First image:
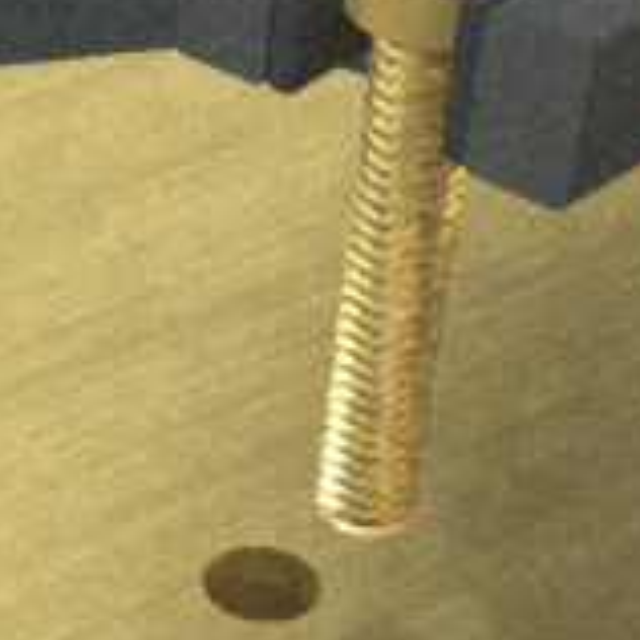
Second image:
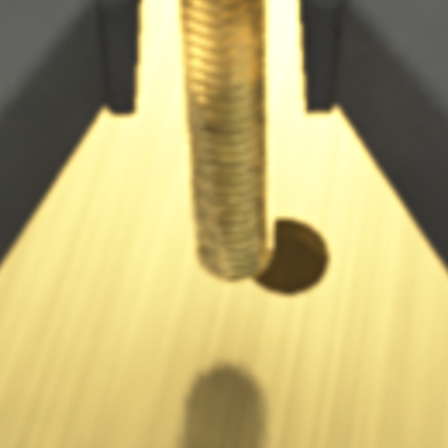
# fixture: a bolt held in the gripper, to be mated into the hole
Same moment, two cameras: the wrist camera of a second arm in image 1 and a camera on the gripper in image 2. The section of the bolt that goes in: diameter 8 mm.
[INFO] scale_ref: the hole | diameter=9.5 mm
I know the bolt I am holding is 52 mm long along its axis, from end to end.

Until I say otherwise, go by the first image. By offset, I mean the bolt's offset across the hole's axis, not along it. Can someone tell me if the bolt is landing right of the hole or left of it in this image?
It's landing right of it.
